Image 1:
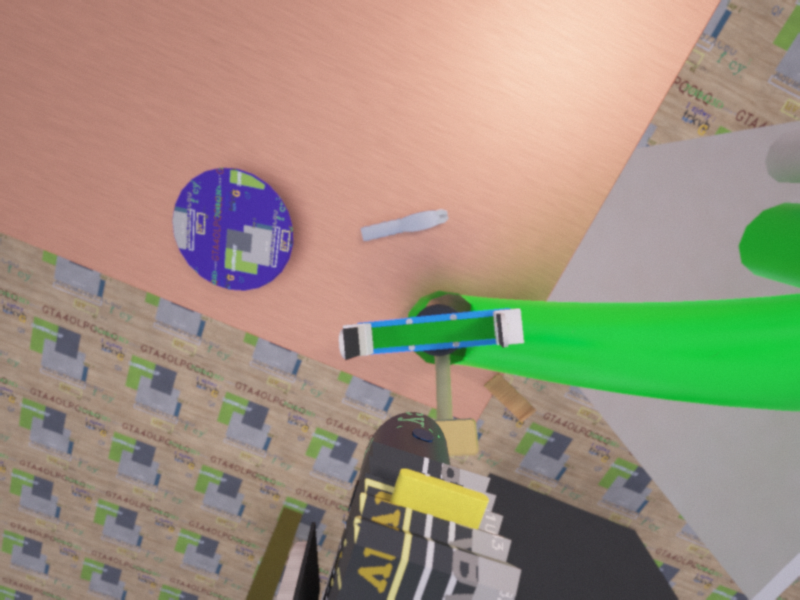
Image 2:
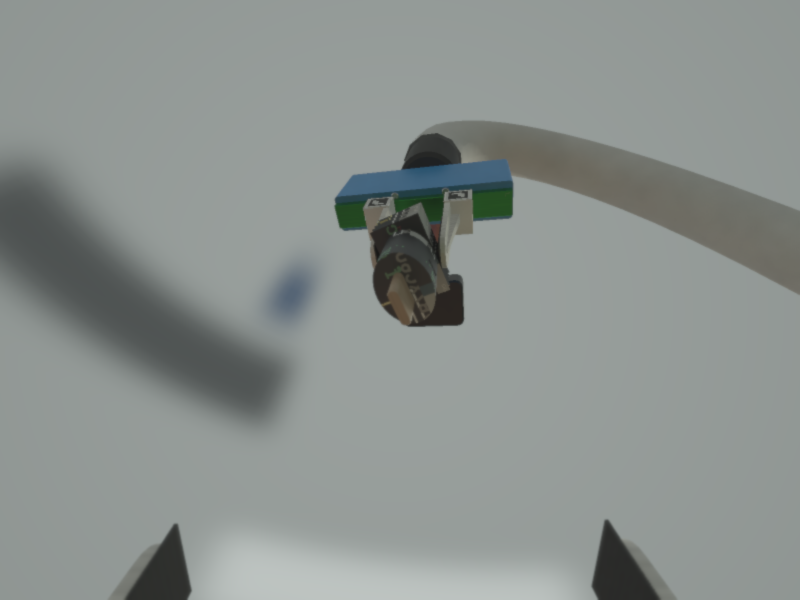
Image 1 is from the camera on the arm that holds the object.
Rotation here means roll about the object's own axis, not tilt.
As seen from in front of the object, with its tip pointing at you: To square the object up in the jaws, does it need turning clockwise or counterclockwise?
clockwise
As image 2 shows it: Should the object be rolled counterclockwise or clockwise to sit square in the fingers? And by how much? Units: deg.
17.4° clockwise
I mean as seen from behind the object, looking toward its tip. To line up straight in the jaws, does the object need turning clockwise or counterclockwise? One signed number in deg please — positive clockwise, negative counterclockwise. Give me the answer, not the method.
-17.4
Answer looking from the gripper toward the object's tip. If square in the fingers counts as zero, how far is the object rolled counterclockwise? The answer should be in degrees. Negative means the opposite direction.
-17.4
